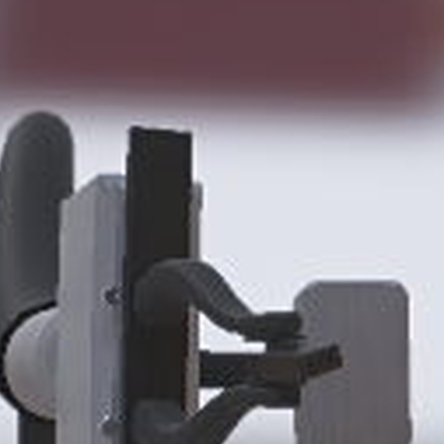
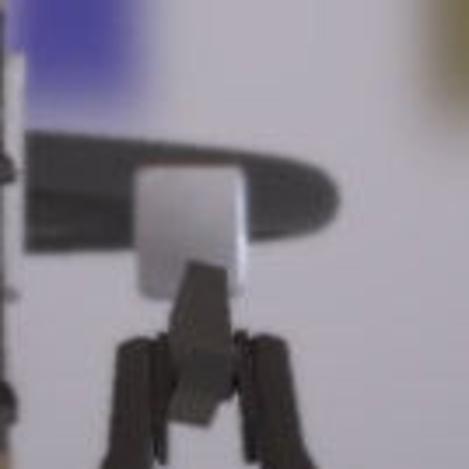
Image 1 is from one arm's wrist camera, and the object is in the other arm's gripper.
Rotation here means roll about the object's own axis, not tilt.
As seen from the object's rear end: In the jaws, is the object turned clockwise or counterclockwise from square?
Clockwise
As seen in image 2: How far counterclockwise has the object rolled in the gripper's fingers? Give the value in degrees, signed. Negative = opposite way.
-19
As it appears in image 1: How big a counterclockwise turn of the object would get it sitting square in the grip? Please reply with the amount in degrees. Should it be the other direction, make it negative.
-19
